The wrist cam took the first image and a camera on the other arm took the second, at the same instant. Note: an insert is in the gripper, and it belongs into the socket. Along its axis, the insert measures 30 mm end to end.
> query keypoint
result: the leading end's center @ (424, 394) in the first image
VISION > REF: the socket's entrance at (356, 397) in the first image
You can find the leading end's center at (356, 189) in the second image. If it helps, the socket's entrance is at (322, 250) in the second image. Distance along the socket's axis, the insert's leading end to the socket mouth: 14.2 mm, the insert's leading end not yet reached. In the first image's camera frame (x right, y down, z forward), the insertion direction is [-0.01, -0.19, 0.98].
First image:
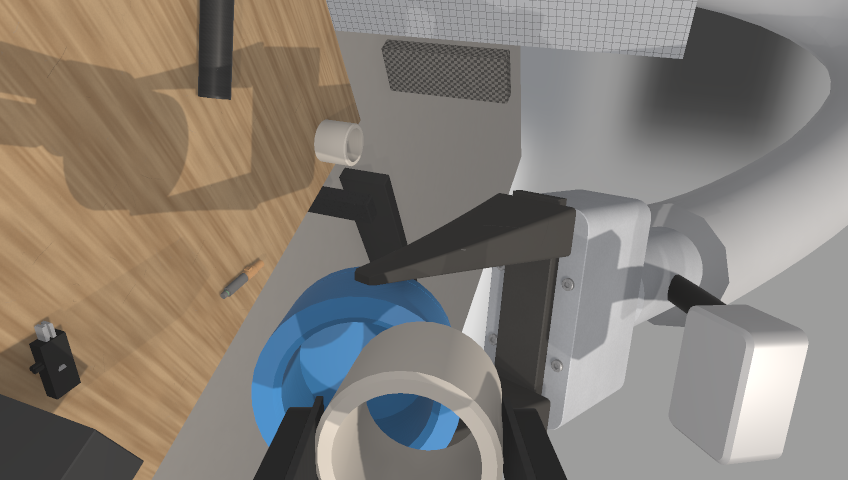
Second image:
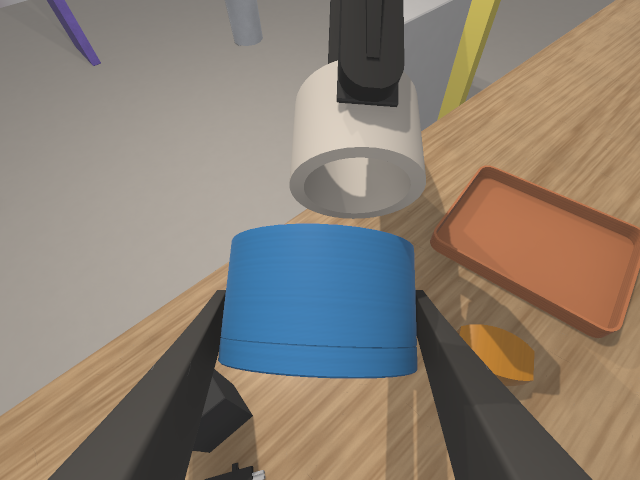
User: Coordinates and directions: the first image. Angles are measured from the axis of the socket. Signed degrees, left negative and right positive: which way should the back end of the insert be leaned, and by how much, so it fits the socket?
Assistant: +7°
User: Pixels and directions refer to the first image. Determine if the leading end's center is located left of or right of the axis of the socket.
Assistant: Right
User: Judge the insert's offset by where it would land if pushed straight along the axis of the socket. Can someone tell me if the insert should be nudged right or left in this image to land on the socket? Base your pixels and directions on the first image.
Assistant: It should be nudged left.
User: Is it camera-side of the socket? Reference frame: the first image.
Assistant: Yes.
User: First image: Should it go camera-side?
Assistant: No.
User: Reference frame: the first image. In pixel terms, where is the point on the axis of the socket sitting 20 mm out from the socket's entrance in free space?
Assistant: (348, 435)
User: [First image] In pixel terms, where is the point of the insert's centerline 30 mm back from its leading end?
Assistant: (405, 463)
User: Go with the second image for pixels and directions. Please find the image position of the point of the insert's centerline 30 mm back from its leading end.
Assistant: (355, 108)
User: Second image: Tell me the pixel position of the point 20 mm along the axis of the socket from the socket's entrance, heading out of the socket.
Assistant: (324, 193)
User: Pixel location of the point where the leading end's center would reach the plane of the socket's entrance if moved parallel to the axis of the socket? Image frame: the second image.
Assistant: (355, 237)
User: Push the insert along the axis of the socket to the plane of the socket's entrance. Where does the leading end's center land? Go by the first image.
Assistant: (423, 371)
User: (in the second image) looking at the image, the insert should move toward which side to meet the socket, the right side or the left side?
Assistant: the left side
